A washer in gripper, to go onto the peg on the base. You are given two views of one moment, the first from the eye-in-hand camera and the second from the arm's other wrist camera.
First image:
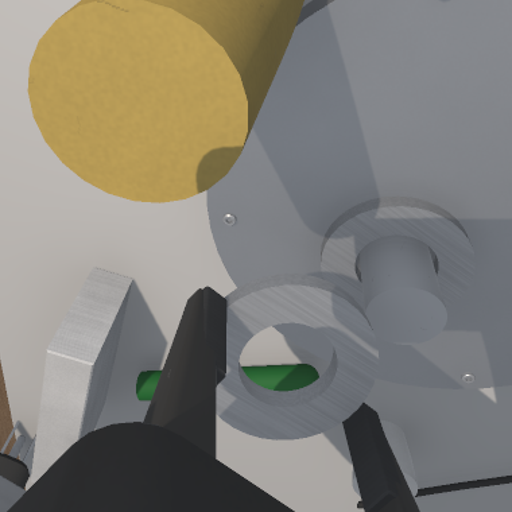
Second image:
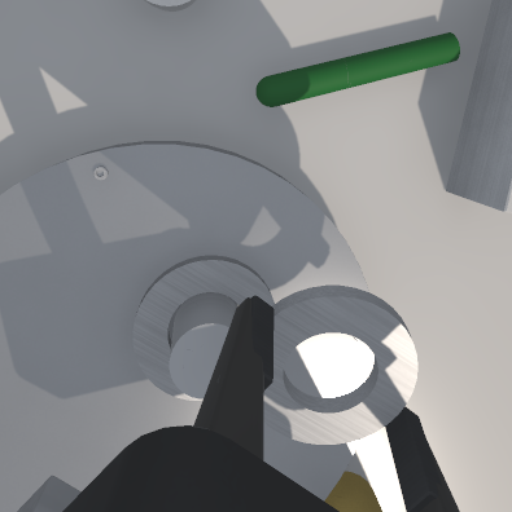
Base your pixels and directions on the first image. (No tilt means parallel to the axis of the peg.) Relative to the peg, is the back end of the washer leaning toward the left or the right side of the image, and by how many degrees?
Toward the right side, 11 degrees
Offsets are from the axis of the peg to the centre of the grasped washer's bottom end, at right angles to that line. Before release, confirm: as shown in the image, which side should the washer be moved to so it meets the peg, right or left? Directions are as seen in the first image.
Right
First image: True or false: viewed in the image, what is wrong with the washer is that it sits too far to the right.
False
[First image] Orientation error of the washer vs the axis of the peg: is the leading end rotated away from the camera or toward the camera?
Away
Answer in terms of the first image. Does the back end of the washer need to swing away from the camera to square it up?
Yes
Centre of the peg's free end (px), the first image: (405, 317)
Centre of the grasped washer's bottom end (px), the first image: (285, 351)
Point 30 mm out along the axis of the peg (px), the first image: (424, 415)
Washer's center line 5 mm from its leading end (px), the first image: (287, 364)
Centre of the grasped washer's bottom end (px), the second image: (328, 359)
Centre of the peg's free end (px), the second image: (208, 361)
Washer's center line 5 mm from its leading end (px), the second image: (330, 372)
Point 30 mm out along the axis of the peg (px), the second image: (211, 424)
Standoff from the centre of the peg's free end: 14 mm
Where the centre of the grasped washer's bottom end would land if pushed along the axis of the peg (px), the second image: (317, 337)
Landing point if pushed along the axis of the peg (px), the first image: (288, 313)
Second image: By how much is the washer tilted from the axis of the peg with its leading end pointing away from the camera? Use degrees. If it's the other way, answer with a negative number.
-9
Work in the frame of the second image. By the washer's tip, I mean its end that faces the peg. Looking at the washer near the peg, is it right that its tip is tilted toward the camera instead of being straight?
Yes
